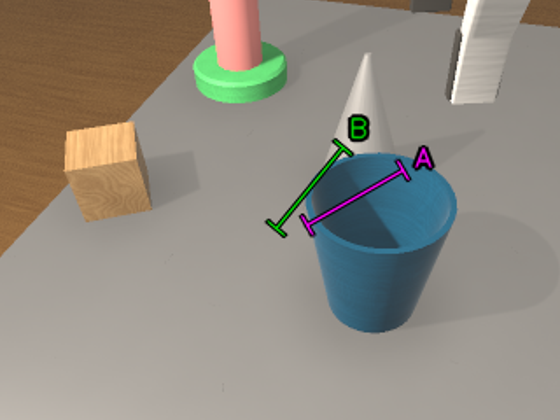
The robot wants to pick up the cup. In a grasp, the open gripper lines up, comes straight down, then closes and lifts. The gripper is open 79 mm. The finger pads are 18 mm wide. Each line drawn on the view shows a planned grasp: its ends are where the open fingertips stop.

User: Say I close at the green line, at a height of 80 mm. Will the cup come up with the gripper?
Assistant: No.
